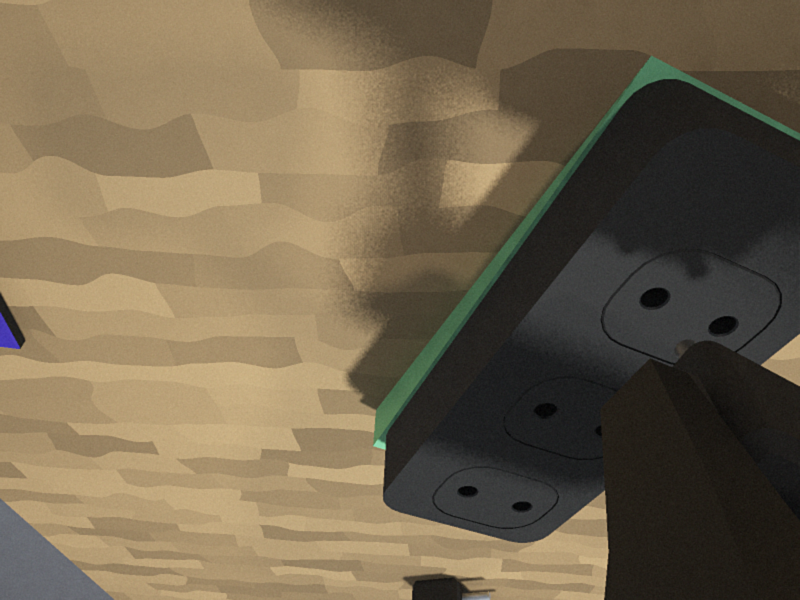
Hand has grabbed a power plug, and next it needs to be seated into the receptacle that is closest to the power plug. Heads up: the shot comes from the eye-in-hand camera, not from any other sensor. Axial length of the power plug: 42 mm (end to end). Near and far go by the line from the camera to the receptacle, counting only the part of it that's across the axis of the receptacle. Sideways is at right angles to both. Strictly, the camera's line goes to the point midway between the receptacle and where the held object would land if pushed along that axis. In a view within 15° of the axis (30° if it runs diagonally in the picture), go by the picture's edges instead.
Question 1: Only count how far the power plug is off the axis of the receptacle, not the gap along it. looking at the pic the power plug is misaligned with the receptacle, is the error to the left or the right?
to the right
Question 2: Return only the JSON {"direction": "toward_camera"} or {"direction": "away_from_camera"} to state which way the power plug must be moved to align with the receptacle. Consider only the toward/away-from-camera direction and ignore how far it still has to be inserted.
{"direction": "away_from_camera"}
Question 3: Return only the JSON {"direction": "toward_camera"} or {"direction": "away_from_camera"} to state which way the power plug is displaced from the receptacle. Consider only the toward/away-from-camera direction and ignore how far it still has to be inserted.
{"direction": "toward_camera"}
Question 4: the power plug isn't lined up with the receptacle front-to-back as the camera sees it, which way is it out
forward, toward the camera
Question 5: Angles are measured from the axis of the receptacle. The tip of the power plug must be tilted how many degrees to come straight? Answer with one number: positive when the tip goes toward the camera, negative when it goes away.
+16°
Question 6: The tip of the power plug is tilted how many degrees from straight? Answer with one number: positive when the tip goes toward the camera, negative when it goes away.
-16°
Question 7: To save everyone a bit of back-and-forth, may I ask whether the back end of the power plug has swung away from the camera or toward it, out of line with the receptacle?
Toward
